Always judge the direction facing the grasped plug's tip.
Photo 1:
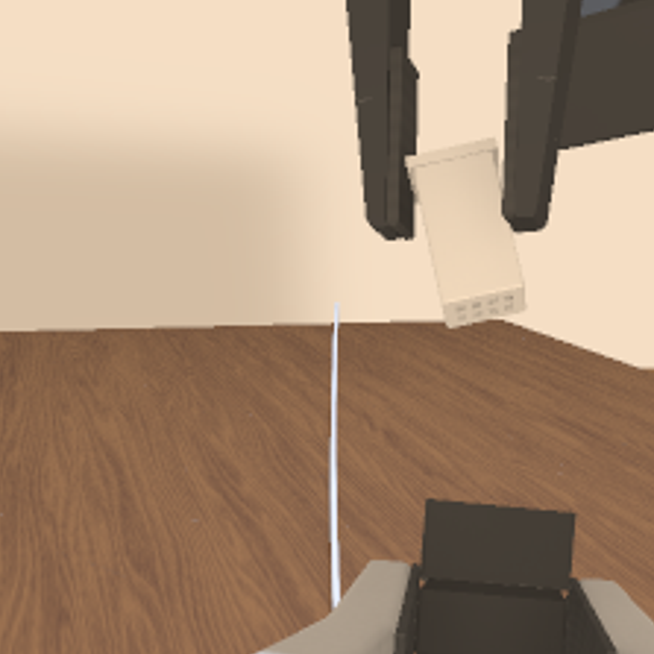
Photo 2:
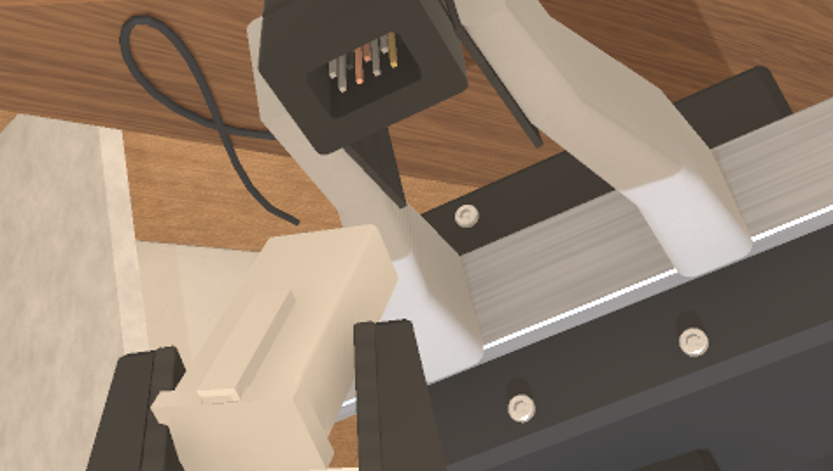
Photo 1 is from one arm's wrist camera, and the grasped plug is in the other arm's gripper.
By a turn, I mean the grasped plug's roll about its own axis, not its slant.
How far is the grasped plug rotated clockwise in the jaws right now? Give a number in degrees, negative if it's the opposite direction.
12

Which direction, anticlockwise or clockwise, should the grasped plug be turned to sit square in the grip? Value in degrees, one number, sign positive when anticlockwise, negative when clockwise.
12
